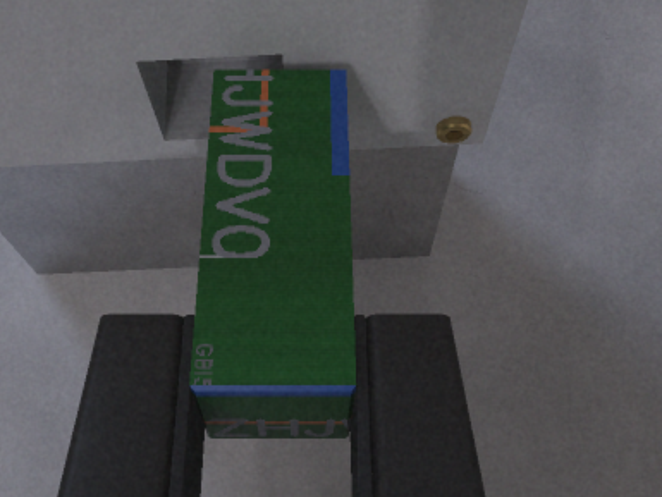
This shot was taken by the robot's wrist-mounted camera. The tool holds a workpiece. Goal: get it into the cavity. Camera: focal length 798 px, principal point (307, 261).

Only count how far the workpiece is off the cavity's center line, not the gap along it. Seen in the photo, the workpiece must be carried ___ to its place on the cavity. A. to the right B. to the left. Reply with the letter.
B
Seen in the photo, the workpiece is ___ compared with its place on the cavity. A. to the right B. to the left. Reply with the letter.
A
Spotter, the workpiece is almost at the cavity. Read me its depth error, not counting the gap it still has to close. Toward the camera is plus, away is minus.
+1.0 mm
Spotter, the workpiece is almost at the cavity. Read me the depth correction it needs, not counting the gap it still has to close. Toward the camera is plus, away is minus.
-1.0 mm
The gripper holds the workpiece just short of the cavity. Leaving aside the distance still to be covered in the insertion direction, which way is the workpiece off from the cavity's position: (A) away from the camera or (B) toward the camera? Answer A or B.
B
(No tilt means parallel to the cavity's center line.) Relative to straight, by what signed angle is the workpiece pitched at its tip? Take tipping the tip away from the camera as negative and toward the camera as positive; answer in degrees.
-6°
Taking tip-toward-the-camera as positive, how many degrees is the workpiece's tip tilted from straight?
-6 degrees
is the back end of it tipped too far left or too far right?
left
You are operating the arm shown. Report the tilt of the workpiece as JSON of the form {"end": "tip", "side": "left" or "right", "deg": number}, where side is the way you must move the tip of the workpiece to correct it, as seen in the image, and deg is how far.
{"end": "tip", "side": "left", "deg": 3}
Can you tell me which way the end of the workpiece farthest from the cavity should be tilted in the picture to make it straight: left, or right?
Right
